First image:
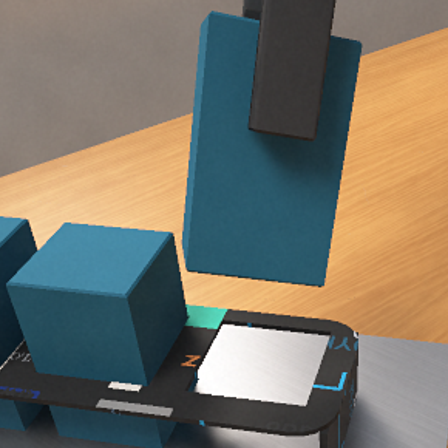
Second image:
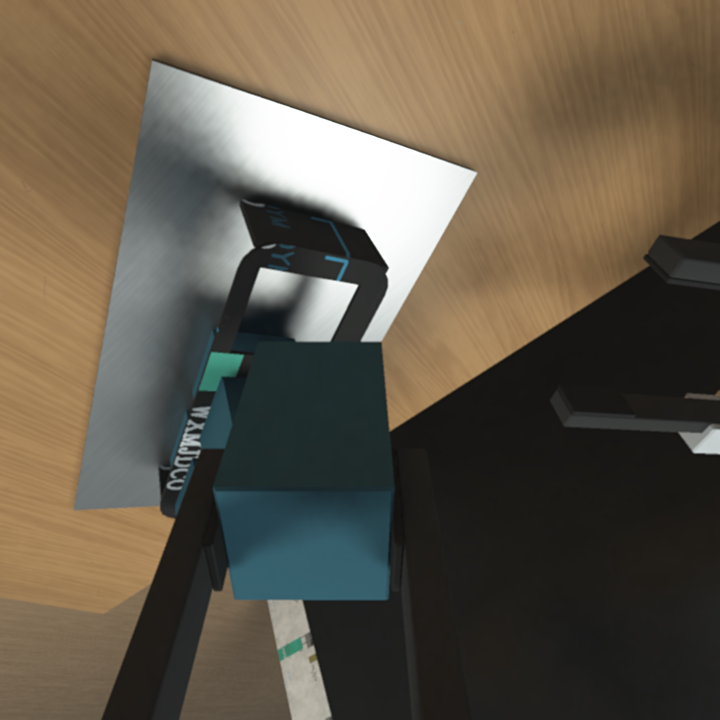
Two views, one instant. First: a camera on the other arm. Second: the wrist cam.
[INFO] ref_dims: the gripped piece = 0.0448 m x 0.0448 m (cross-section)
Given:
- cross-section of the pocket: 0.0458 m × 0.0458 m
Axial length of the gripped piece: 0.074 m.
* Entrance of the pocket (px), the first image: [261, 360]
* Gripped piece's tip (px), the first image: [248, 265]
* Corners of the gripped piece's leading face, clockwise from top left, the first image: [183, 246], [298, 260], [321, 287], [188, 271]
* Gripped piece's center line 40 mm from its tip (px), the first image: [263, 145]
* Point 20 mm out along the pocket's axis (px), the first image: [257, 317]
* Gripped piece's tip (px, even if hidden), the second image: [322, 390]
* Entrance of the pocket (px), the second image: [294, 319]
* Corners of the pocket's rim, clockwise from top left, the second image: [260, 267], [360, 285], [322, 361], [229, 353]
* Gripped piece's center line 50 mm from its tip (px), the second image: [313, 484]
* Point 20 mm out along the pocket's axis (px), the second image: [306, 350]
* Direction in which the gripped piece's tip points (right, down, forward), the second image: [0.00, -0.52, 0.86]
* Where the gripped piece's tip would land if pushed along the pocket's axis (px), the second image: [295, 321]
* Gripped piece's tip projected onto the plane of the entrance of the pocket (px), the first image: [258, 361]
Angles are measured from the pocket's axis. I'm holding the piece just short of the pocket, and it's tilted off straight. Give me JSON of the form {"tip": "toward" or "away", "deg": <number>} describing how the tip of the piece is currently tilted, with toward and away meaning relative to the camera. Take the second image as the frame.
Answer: {"tip": "away", "deg": 18}
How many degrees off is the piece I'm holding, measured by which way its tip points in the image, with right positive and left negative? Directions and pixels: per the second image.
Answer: 15°
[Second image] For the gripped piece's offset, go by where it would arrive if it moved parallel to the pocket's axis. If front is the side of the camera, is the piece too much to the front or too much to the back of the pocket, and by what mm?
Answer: Too much to the back, 1.1 mm.
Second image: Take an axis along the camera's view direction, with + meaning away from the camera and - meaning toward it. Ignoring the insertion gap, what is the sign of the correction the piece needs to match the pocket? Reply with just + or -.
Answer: -
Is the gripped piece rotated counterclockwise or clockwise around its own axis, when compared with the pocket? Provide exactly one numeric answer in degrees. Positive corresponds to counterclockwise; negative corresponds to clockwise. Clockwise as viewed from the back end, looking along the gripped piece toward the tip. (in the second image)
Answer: 22
